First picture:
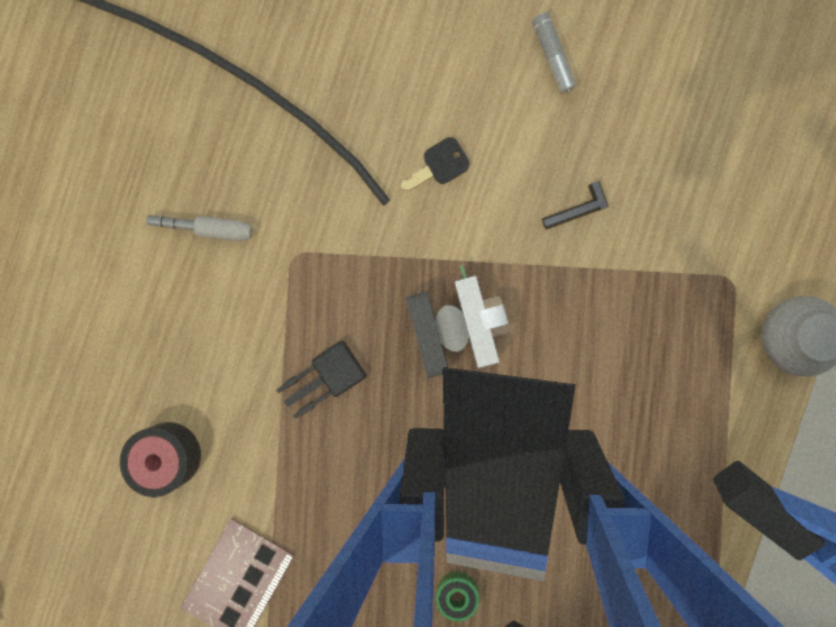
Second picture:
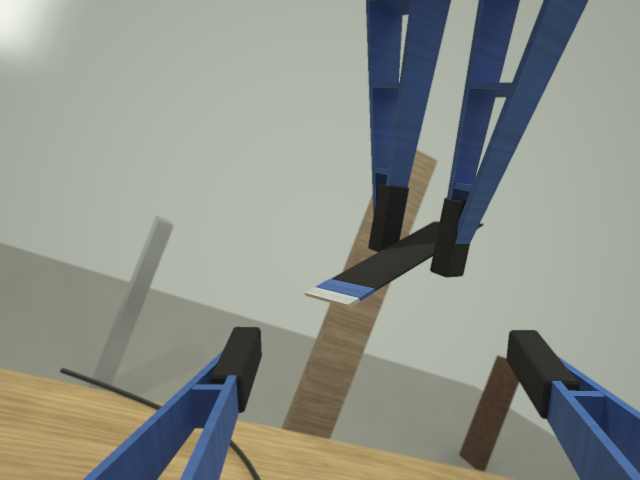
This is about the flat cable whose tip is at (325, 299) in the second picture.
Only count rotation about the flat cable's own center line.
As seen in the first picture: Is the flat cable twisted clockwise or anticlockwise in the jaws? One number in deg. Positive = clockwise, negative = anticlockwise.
11
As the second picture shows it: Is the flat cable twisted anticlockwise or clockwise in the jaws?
anticlockwise
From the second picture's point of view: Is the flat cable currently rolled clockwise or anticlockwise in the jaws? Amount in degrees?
11° anticlockwise
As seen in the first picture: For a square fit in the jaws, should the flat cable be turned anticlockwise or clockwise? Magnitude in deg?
11° anticlockwise
